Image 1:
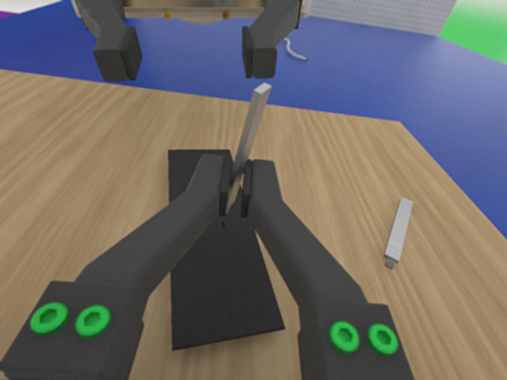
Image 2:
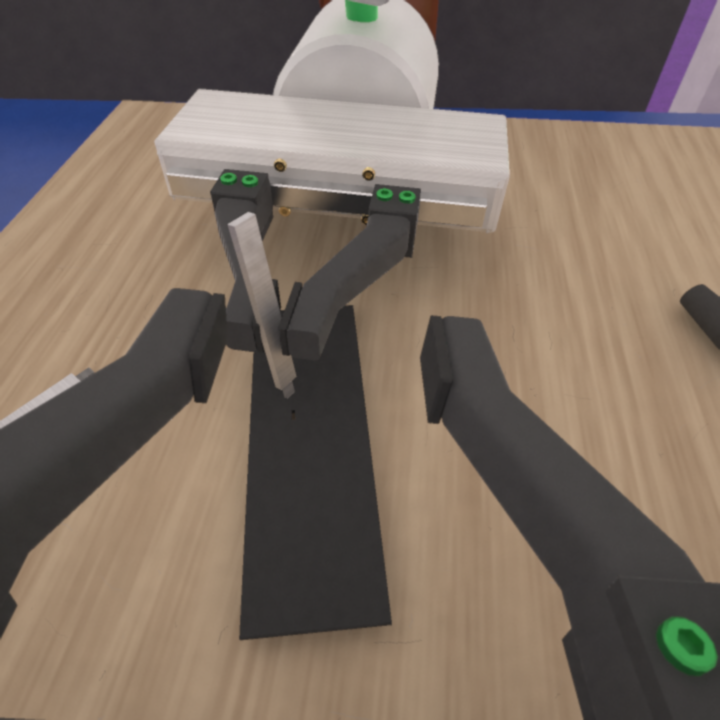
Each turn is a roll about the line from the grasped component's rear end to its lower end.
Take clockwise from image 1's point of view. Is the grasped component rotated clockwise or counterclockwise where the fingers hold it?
Clockwise
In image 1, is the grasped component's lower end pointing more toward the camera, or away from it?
Away
